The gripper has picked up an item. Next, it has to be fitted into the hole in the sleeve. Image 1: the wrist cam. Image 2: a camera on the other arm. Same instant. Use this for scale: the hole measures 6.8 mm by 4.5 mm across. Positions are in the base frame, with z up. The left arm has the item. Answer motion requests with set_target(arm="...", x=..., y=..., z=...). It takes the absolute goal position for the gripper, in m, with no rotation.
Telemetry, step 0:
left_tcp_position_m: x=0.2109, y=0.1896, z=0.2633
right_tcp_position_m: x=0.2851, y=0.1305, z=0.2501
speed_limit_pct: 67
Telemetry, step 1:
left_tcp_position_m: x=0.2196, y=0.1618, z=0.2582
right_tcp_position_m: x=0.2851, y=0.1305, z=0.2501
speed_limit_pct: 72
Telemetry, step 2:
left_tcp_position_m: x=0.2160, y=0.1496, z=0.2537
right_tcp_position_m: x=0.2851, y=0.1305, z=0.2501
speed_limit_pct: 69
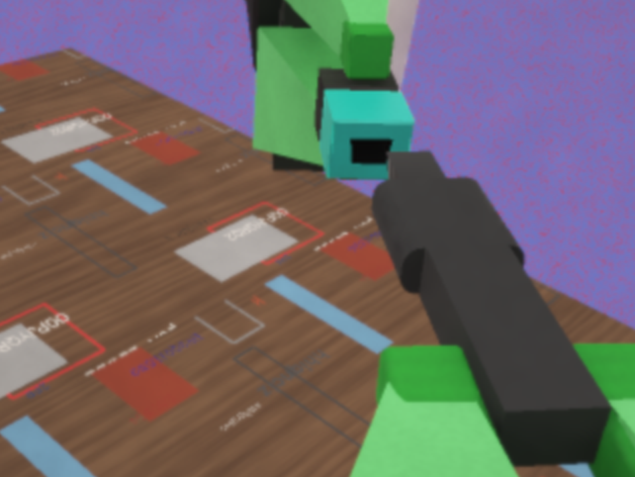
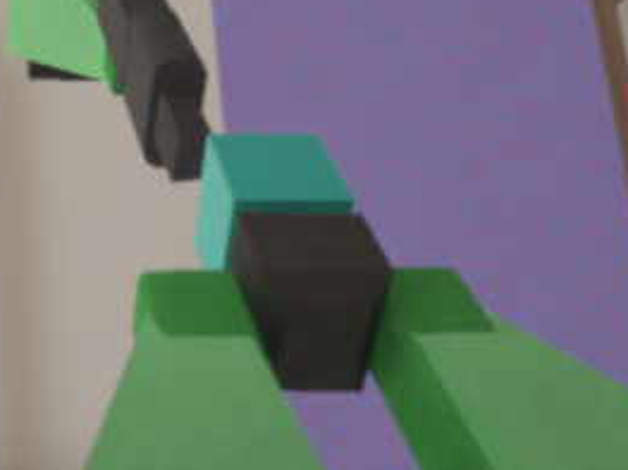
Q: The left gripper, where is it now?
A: x=0.2160, y=0.1496, z=0.2537

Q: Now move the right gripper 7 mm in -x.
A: set_target(arm="right", x=0.2781, y=0.1305, z=0.2501)
